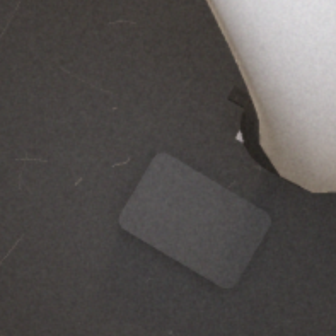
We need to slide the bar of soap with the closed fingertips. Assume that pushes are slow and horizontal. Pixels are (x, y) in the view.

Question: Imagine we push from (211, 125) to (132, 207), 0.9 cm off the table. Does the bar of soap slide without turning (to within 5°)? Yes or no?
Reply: No
